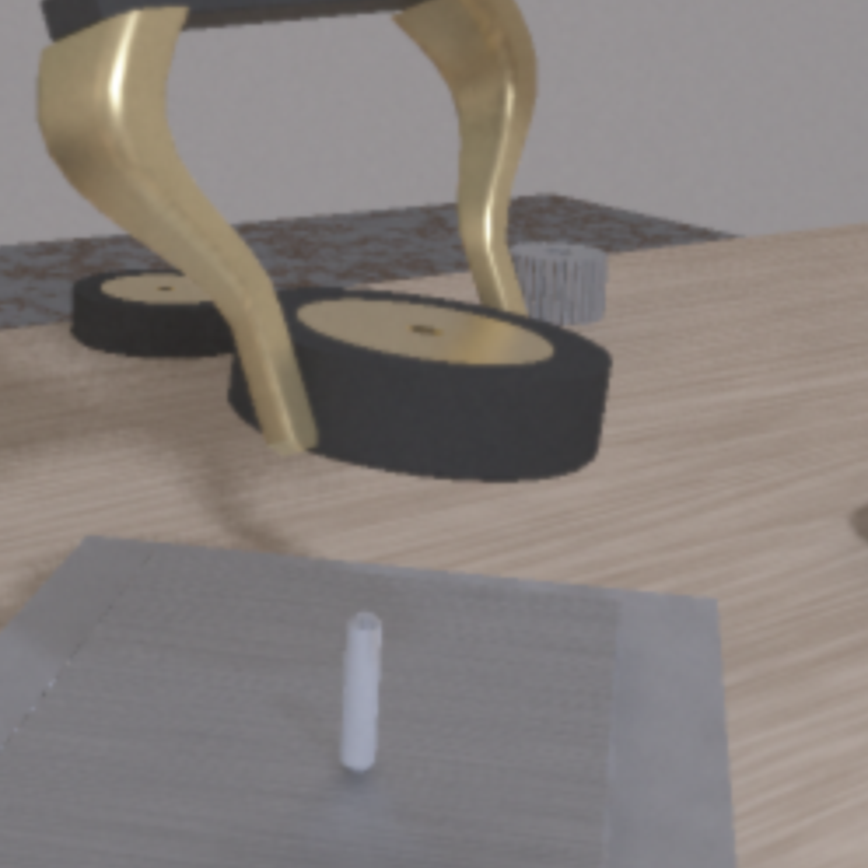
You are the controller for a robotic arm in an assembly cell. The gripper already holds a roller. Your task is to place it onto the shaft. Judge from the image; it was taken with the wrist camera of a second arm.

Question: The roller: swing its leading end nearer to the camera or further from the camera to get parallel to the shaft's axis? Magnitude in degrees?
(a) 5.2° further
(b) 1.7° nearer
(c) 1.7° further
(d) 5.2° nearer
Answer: c
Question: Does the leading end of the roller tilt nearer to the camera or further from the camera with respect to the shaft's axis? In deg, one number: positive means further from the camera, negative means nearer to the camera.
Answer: -1.7
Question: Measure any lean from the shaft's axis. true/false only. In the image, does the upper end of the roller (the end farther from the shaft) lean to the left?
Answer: false
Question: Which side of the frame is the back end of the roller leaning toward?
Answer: Right
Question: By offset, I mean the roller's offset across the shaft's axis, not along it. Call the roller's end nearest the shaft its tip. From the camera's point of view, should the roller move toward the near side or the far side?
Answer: Toward the near side.
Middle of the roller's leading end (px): (411, 425)
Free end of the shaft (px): (364, 615)
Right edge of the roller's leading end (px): (596, 451)
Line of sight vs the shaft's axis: 68.3°
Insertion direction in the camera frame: [-0.05, 0.99, 0.13]
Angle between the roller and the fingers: 26.6°
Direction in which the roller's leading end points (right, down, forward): [-0.14, 0.98, 0.11]
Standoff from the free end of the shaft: 25.1 mm
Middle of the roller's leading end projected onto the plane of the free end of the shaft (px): (403, 593)
